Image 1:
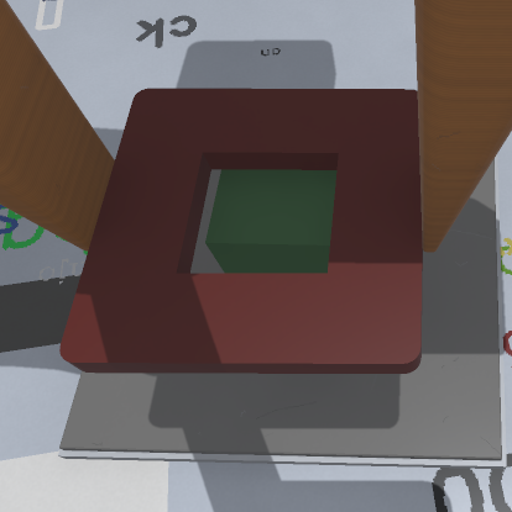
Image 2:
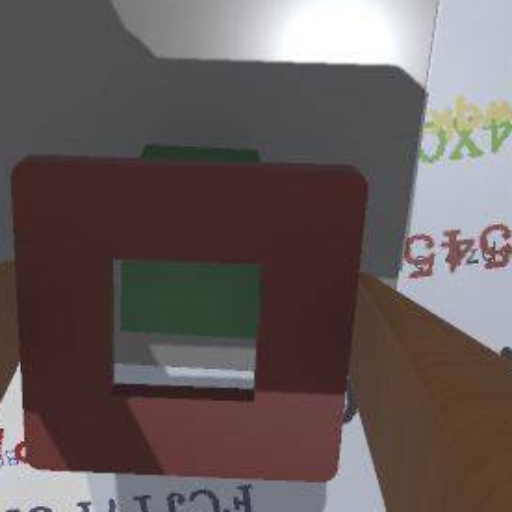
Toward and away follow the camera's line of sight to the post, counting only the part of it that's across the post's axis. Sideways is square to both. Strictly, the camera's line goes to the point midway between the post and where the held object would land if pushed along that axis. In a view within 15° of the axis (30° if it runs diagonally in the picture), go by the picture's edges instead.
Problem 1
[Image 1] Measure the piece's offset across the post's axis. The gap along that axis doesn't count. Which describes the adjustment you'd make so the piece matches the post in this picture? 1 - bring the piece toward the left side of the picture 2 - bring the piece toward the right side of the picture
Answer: 2

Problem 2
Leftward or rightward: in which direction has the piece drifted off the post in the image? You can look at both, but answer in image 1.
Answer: Leftward

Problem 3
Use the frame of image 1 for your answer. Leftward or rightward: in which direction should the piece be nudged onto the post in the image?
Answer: Rightward

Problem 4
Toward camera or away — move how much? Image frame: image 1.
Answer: 7.5 mm away from the camera.

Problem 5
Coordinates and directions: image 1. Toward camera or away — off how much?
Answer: 7.5 mm toward the camera.
